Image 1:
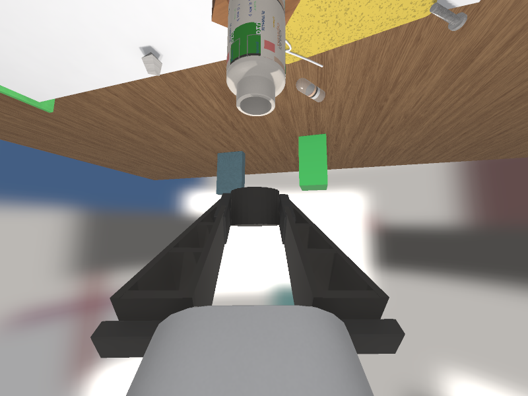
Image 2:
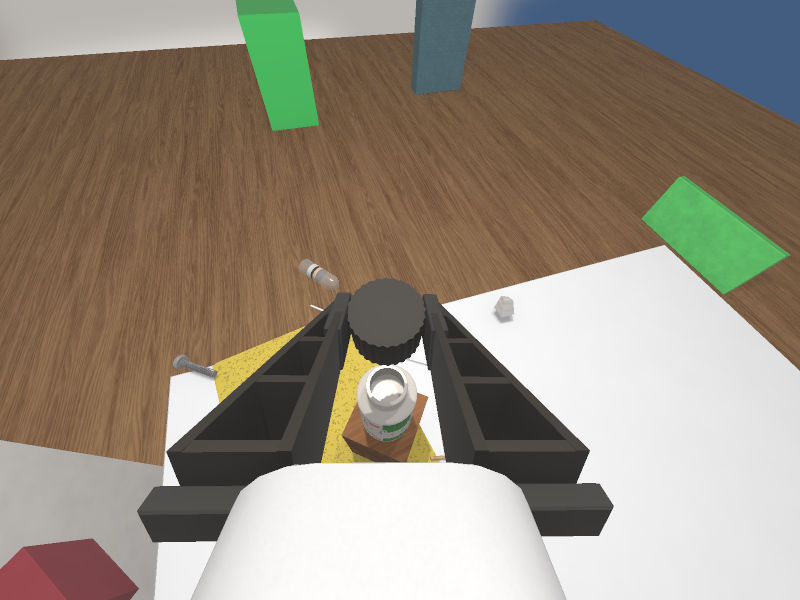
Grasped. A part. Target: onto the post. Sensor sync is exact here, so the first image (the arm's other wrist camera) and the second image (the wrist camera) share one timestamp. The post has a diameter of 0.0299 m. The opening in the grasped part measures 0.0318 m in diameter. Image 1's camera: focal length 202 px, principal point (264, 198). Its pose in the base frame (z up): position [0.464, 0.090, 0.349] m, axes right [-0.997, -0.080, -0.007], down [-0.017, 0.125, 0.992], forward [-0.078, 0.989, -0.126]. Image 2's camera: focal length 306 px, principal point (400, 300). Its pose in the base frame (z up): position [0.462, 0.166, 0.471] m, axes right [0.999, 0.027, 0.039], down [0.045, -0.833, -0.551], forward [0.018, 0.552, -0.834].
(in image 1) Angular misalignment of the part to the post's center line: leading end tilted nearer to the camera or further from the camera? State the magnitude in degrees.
further, 2.9°

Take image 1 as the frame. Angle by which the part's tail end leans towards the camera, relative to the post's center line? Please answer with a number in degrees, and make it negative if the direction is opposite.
+2.9

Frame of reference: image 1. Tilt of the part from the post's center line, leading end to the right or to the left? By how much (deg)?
left, 1.0°

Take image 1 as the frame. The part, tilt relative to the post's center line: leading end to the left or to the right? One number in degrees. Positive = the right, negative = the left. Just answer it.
-1.0

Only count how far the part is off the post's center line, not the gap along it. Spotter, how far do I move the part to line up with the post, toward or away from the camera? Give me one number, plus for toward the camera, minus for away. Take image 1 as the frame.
+6.7 mm

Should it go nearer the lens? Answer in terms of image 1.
Yes
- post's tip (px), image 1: (255, 106)
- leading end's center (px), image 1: (255, 192)
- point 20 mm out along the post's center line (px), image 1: (255, 131)
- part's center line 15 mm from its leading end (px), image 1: (255, 211)
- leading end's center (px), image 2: (387, 332)
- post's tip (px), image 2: (387, 384)
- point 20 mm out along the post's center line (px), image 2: (387, 374)
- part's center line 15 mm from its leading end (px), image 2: (386, 320)
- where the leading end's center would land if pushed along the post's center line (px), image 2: (386, 375)
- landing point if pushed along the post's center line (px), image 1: (256, 111)
